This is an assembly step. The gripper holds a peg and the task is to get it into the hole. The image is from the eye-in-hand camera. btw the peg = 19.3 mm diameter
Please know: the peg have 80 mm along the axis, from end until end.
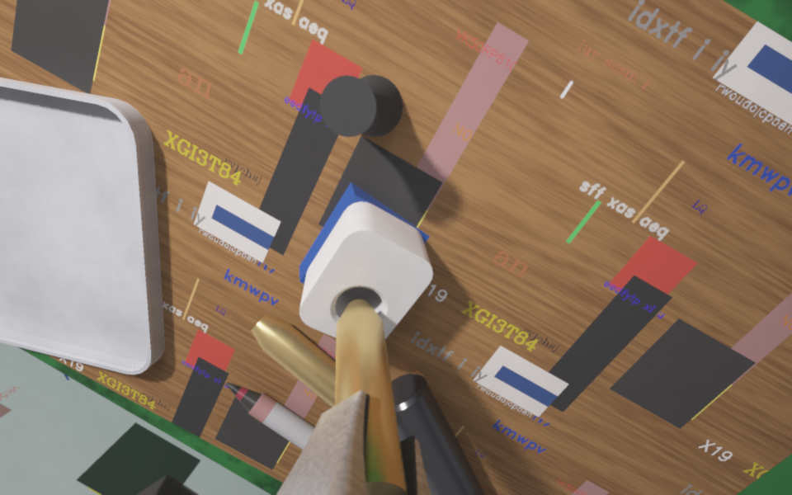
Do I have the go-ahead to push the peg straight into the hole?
Yes. It's lined up and straight, so guide it straight in.

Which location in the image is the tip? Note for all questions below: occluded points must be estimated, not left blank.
x=358, y=309

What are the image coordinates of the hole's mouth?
x=359, y=309

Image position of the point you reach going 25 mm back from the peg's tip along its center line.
x=361, y=351

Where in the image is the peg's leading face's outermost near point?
x=358, y=299

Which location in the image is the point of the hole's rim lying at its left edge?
x=334, y=310

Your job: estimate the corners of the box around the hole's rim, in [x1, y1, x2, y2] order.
[335, 289, 383, 328]

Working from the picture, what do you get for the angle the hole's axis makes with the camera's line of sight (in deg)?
38

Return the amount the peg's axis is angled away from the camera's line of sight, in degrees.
39

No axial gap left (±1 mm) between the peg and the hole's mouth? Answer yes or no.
yes

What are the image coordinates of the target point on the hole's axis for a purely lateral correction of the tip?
x=359, y=309

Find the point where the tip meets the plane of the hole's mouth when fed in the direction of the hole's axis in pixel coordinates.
x=358, y=309
